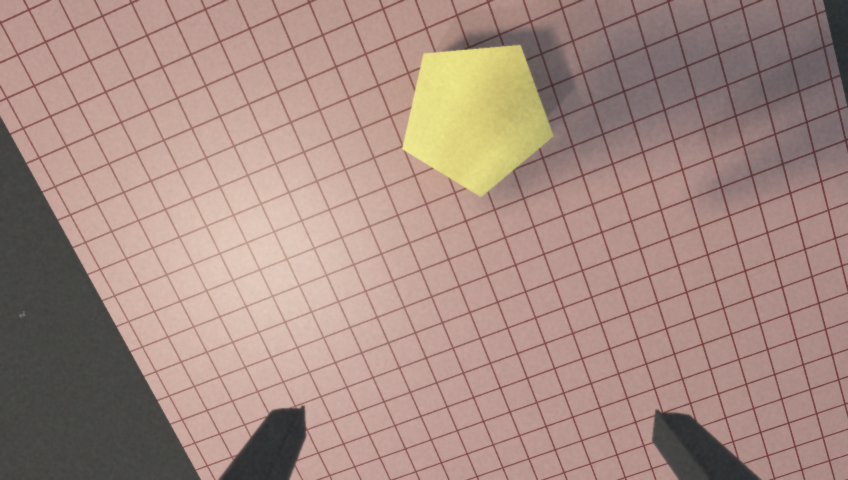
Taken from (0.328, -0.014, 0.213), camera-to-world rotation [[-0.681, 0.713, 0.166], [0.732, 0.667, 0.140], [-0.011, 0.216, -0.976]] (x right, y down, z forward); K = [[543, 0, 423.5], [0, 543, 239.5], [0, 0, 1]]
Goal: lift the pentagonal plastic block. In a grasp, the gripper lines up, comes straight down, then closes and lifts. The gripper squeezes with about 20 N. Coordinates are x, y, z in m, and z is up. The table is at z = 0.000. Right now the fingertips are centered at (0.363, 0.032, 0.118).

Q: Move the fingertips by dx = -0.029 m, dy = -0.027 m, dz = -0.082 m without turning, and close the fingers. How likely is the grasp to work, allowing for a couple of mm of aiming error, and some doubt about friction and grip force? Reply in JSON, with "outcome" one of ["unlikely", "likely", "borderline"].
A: {"outcome": "unlikely"}
